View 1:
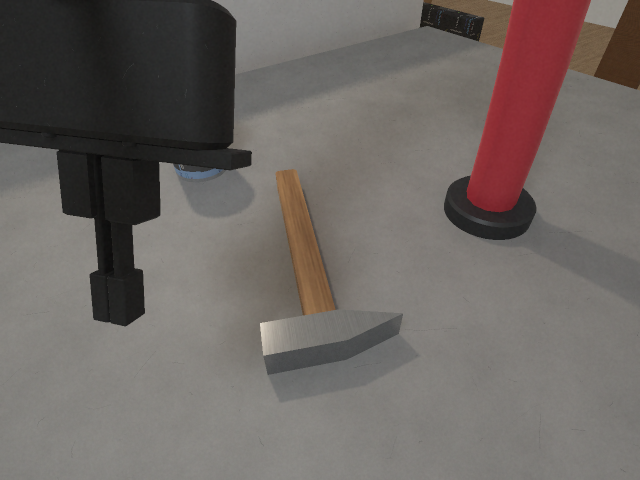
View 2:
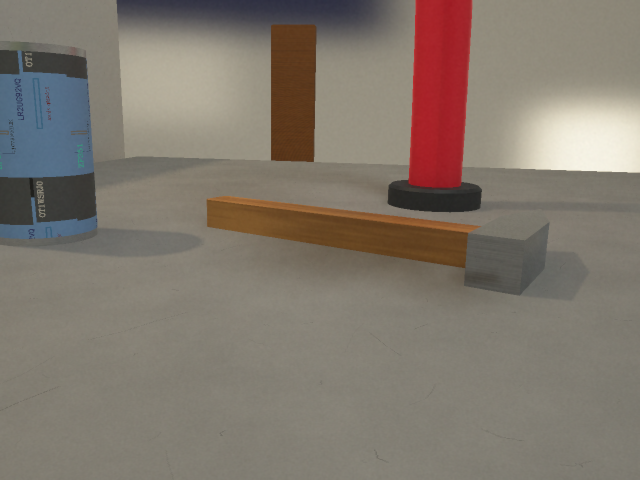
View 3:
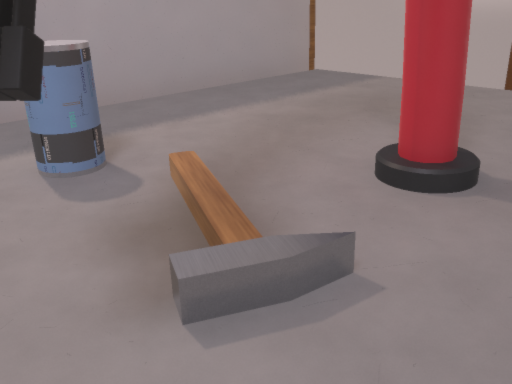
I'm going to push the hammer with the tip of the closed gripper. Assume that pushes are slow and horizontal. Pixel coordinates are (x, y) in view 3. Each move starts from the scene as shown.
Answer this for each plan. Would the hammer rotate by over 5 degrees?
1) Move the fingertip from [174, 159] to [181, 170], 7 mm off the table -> No
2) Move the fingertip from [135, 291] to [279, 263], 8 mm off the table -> No
